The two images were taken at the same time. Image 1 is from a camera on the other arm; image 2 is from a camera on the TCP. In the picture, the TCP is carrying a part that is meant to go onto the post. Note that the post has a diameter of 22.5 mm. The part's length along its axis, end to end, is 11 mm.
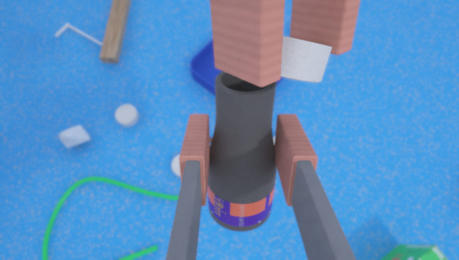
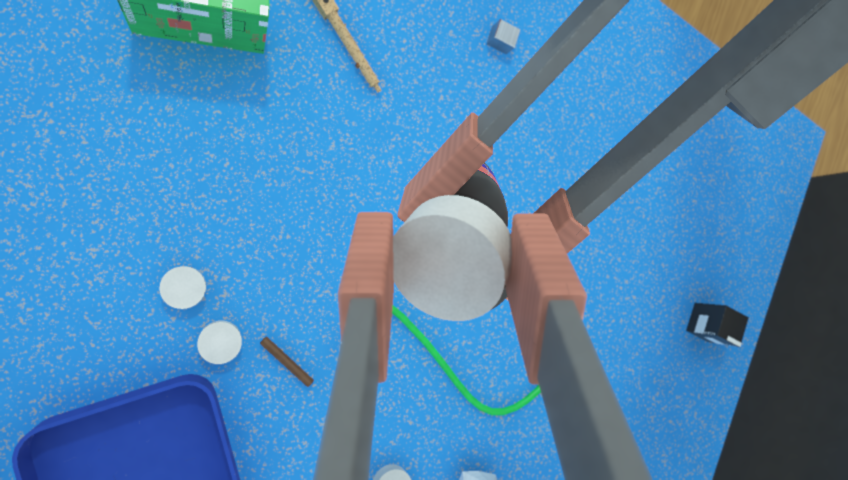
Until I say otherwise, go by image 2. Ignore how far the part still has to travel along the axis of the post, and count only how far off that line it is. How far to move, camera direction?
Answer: 12.3 mm away from the camera.

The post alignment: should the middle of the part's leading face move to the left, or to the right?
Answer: Right

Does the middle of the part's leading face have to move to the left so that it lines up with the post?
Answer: No

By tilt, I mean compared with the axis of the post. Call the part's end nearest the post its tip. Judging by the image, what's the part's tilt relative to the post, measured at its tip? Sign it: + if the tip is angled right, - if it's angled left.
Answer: 21.0°

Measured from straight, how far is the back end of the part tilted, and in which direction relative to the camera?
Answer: 2.1°, away from the camera
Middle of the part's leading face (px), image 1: (279, 71)
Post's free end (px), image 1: (245, 79)
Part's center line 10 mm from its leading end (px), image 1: (287, 41)
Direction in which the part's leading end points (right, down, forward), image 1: [-0.20, 0.93, 0.32]
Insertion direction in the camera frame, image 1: [0.00, 0.80, 0.60]
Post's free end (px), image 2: (471, 278)
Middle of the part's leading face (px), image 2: (458, 247)
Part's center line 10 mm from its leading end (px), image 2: (445, 268)
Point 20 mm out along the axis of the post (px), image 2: (479, 319)
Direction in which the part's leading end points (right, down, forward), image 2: [0.35, -0.46, 0.82]
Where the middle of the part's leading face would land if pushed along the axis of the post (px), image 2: (456, 237)
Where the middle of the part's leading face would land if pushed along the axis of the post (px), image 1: (277, 87)

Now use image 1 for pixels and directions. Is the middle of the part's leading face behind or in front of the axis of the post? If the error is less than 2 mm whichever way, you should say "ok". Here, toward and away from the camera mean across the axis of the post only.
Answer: In front

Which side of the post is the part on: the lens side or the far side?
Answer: the lens side
